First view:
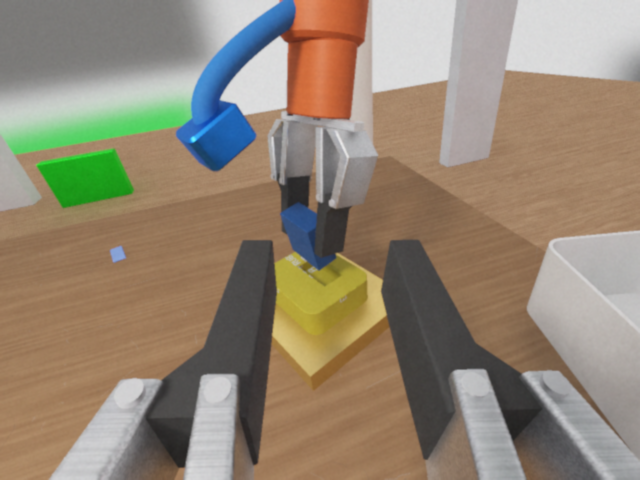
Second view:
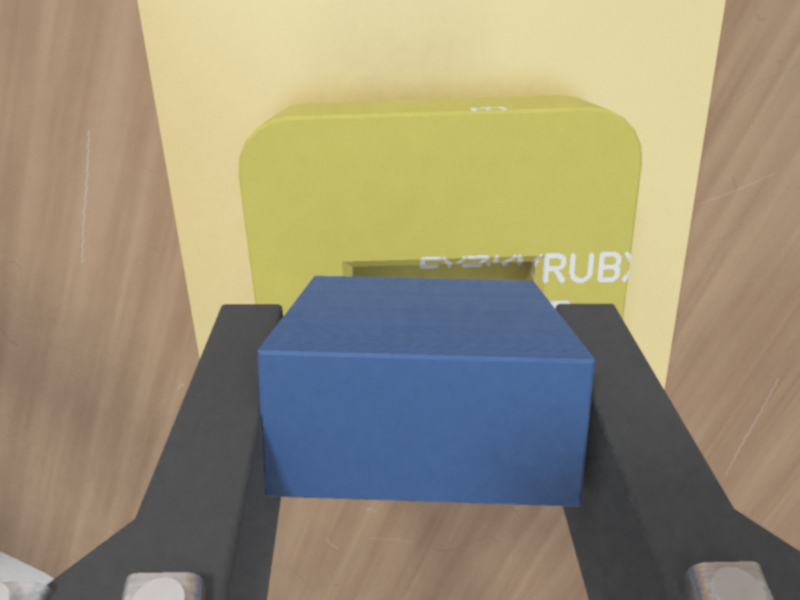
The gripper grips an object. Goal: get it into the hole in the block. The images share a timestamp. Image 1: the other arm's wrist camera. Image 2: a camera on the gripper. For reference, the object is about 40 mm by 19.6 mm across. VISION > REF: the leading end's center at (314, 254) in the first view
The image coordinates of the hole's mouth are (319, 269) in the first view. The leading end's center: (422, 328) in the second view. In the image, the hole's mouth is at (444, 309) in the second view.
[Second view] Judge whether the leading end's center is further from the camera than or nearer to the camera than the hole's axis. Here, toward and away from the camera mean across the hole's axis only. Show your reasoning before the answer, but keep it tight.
The second view: leading end at (422, 328), hole at (444, 309)
The first view: leading end at (314, 254), hole at (319, 269)
Let g be the gap along the axis, d the offset away from the second view's camera, and s the offset to the right in the second view
s ≈ -5.0 mm
In the second view it looks 2.8 mm out along the axis: 0.41 g + 0.91 d + 0.04 s = 2.8
In the first view it looks 13.8 mm out along the axis: 0.78 g + 0.41 d + 0.47 s = 13.8
Solving: g = 24.9 mm, d = -7.9 mm
Final answer: Nearer
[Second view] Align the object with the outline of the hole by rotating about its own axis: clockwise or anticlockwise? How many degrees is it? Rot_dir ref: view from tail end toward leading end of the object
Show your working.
Across its leading end, its midline runs from (317, 326) to (527, 331)
Matched to the hole, that would run from (318, 330) to (527, 327)
So it's rolled about 3° clockwise
Final answer: 3° anticlockwise
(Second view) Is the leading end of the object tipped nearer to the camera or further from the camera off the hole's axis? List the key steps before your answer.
Leading end at (422, 328)
30 mm back along its center line: (422, 391)
If it were straight, that would be at (430, 419)
The difference has a component of 27.9 px nearer to the camera
At about 5.98 px/mm, that's 27.9 / 5.98 = 4.7 mm
Its tail end leans asin(4.7 / 30) = 9° that way, so its leading end points further from the camera
Final answer: Further
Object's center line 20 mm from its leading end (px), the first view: (308, 237)
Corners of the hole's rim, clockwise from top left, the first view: (298, 265), (314, 255), (342, 273), (325, 284)
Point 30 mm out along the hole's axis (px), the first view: (315, 243)
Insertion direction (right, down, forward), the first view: [0.10, 0.83, 0.55]
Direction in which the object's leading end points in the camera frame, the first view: [0.20, 0.74, 0.64]
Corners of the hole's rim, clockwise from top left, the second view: (351, 269), (537, 264), (532, 347), (356, 352)
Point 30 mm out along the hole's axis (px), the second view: (455, 376)
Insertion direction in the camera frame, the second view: [-0.01, -0.39, 0.92]
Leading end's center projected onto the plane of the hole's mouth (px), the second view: (417, 280)
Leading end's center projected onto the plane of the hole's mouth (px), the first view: (317, 275)
